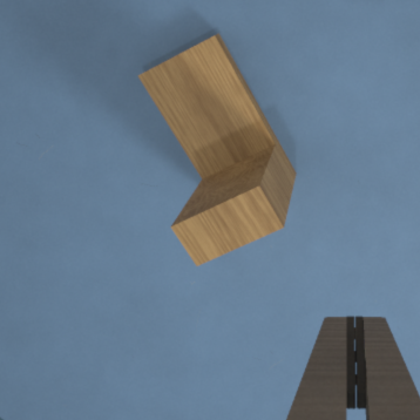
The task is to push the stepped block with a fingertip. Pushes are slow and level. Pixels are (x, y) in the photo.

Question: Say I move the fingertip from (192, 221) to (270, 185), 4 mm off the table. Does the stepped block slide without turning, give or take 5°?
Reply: No
